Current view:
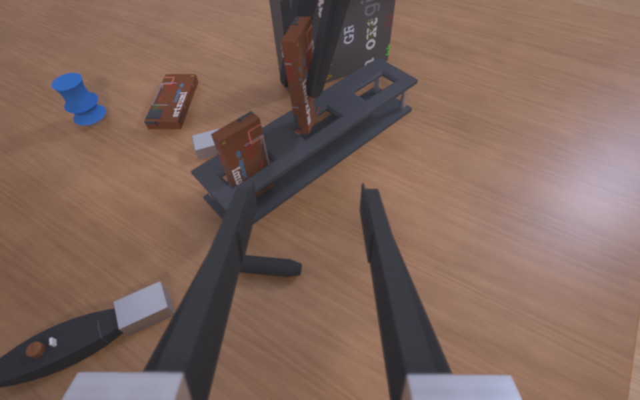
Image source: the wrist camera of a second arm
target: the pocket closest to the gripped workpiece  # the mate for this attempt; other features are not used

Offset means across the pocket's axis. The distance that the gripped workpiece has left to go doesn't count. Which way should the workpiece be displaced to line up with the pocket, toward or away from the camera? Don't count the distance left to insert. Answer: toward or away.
away
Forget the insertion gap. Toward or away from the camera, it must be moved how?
Away from the camera
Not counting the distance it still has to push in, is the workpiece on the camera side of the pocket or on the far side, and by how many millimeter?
On the camera side, 6.0 mm.
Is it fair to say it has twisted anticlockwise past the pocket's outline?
Yes
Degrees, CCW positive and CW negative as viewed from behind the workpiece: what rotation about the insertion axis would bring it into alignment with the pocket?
-32.9°
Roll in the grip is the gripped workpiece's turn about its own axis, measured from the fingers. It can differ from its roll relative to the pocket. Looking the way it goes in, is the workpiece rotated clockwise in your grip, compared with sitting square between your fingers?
No
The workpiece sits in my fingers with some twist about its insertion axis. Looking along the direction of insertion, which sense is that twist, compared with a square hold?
Counterclockwise
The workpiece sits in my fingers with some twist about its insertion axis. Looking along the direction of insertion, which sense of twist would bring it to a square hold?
Clockwise
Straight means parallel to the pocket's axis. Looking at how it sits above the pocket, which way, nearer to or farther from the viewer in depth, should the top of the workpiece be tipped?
Toward the viewer
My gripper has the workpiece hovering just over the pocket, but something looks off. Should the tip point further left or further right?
Further left.
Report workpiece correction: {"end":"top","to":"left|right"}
{"end":"top","to":"right"}
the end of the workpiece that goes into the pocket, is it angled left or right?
right
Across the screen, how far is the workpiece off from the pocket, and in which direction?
5.0 mm to the left
